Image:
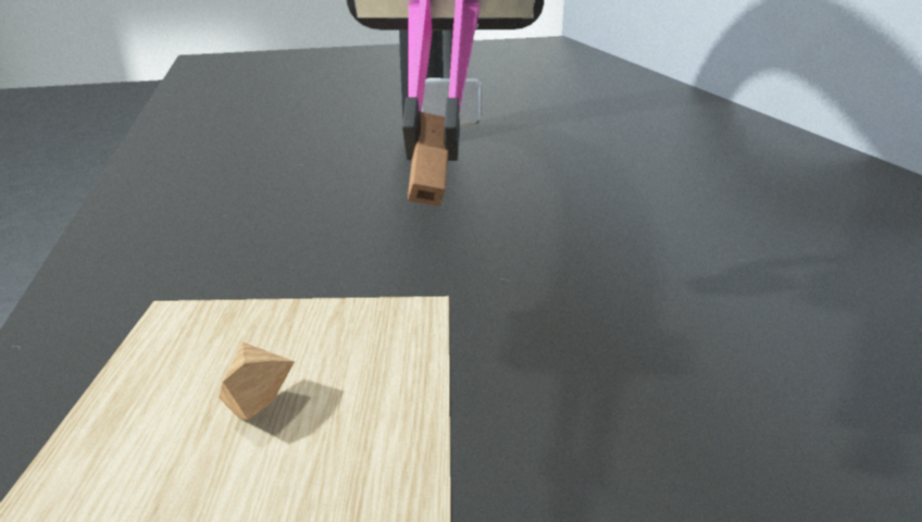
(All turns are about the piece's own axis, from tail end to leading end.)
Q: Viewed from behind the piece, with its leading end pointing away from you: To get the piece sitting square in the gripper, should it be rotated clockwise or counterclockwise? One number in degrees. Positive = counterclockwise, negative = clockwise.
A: -16
